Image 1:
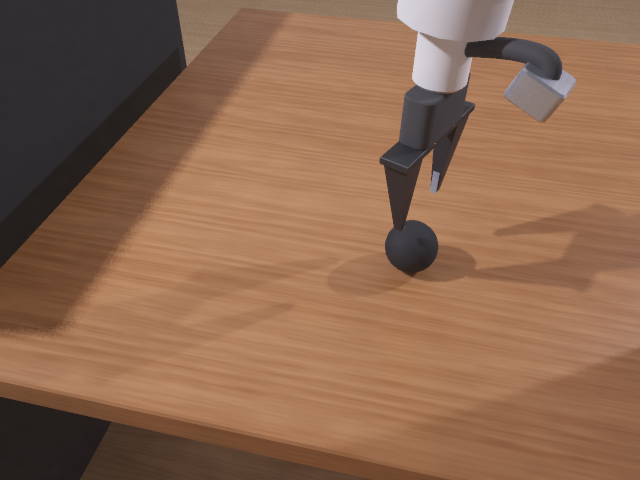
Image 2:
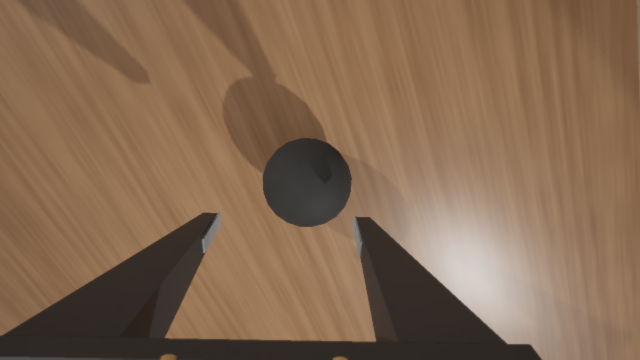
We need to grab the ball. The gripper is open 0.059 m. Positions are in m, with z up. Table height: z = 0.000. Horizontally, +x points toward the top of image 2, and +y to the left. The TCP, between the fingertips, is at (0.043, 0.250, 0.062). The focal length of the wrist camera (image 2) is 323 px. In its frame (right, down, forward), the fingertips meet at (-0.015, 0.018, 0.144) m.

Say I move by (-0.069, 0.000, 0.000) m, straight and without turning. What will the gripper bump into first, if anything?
Nothing
